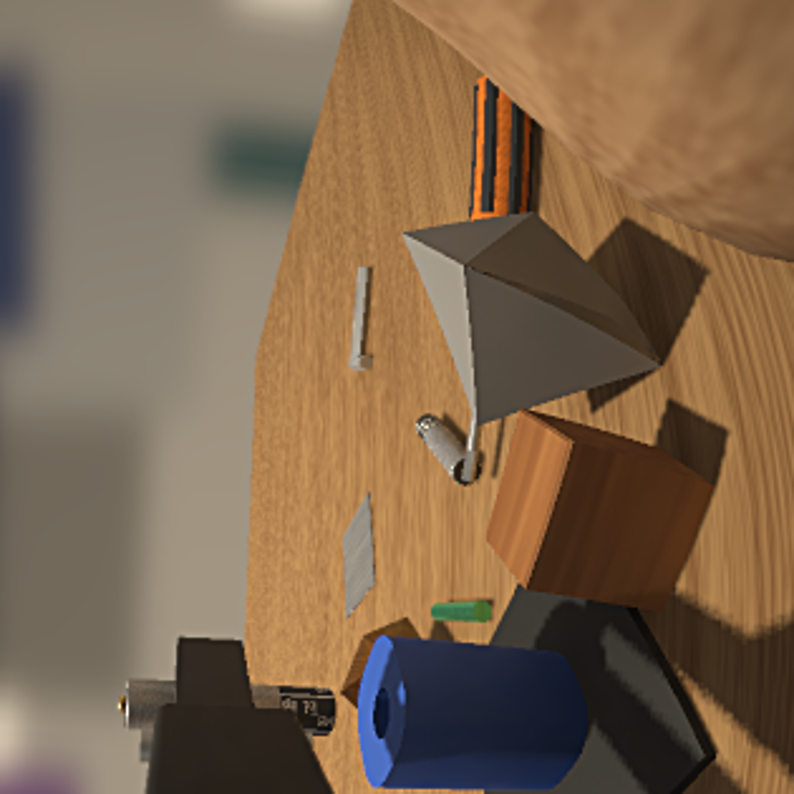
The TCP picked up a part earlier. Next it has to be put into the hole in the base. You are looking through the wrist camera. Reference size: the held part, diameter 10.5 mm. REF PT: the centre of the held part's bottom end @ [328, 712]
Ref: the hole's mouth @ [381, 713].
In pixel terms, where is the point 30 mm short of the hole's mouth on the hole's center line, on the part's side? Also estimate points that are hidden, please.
[247, 706]

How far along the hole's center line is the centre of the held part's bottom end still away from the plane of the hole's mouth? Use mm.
12.0 mm

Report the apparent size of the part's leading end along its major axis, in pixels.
46

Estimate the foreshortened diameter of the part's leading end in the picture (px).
15

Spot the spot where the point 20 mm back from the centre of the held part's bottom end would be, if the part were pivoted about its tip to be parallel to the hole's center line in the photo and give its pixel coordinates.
[238, 707]

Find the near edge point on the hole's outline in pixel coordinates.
[389, 713]

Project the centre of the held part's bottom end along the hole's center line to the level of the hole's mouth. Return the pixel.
[380, 714]

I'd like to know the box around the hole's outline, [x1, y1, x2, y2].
[373, 687, 389, 739]

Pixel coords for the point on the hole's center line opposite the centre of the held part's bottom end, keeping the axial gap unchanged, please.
[329, 710]

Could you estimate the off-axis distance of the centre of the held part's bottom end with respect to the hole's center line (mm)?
0.4
